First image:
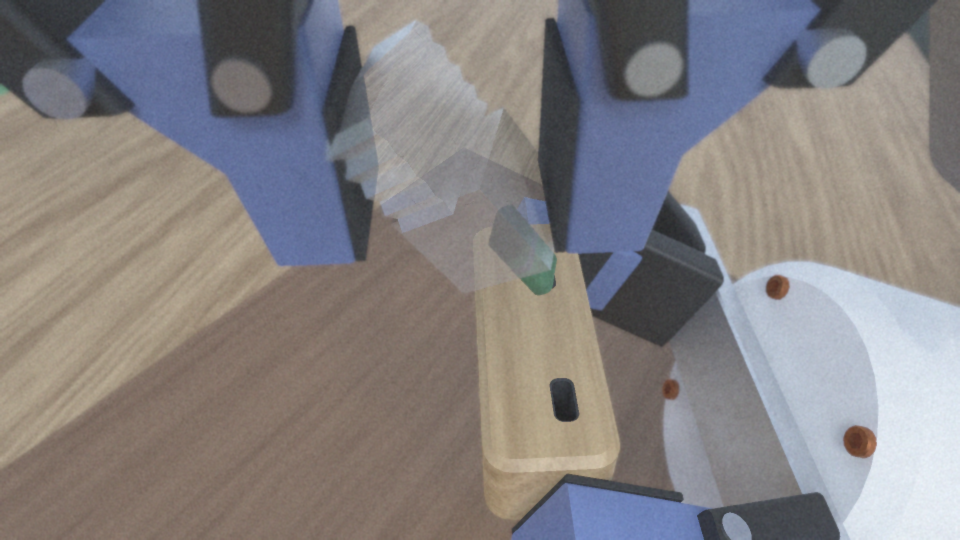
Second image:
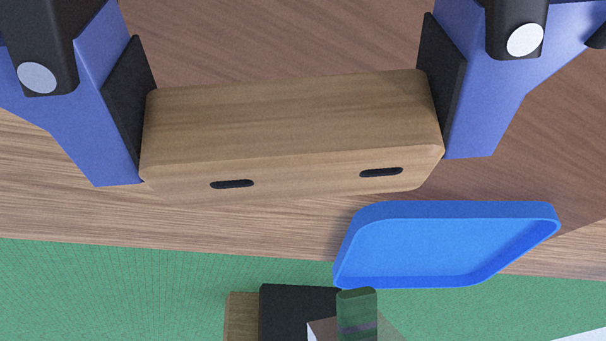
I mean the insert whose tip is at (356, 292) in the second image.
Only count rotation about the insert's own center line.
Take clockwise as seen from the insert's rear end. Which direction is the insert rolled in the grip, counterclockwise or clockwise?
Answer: Clockwise
